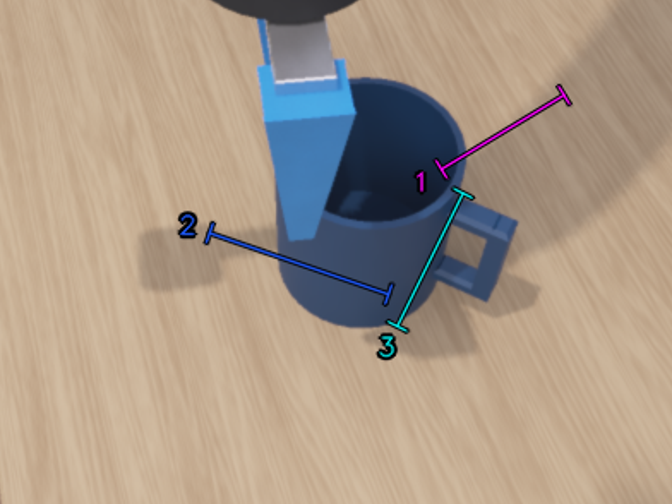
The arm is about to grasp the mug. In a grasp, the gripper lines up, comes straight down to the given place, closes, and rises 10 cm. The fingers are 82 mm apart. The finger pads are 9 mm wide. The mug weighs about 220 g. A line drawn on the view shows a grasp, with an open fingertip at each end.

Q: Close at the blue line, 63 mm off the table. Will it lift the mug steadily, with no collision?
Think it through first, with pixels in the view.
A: Open fingertips: [209, 233] and [388, 294]
Way in: clear.
Between the pads: nothing. They close 6 mm to the side of it.
Answer: No
